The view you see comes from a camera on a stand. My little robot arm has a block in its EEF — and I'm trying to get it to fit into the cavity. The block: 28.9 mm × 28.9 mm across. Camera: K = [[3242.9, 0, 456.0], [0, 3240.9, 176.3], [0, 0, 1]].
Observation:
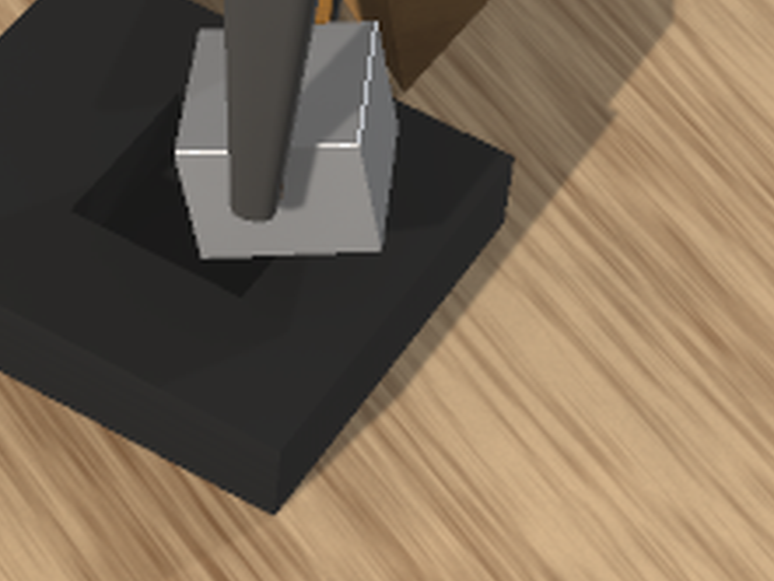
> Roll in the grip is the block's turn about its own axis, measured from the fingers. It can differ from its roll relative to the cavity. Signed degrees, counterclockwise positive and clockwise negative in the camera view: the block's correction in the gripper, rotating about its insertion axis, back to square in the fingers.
-6°
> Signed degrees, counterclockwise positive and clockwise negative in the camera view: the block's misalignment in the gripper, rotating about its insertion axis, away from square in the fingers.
6°
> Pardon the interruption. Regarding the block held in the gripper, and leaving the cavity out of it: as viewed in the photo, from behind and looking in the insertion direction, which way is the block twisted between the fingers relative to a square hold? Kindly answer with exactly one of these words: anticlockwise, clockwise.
anticlockwise
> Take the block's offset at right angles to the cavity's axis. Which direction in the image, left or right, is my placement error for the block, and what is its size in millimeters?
Right, 15 mm
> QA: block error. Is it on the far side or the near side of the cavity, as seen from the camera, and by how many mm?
Near side, 3 mm
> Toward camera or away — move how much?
3 mm away from the camera.
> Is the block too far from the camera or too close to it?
Too close to the camera, by 3 mm.
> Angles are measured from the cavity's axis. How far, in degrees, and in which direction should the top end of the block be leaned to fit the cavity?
13° to the right
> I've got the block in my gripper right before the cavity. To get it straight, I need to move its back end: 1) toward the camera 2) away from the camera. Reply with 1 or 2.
1
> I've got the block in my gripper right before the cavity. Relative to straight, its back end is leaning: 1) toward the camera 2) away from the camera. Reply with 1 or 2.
2
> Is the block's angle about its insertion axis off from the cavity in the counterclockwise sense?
Yes.
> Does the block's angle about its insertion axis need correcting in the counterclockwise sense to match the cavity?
No.
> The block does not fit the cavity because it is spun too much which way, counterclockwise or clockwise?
counterclockwise
